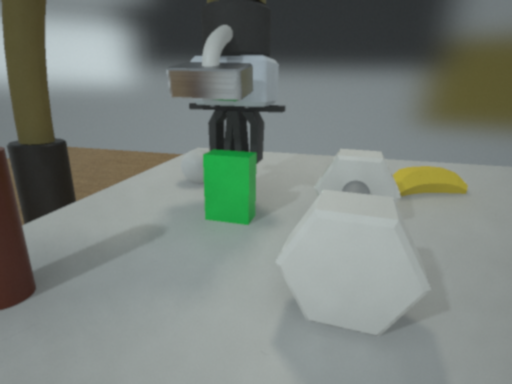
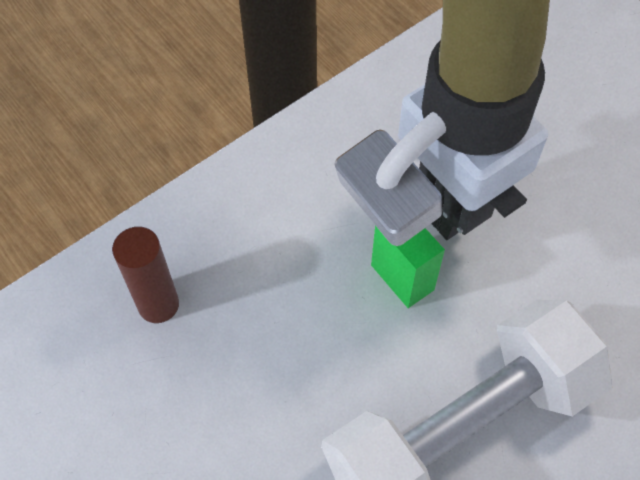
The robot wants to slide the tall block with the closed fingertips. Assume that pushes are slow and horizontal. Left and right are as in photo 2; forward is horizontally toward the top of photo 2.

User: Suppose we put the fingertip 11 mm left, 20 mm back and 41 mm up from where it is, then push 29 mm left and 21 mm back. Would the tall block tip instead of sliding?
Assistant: Yes.

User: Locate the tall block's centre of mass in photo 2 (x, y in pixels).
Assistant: (406, 257)
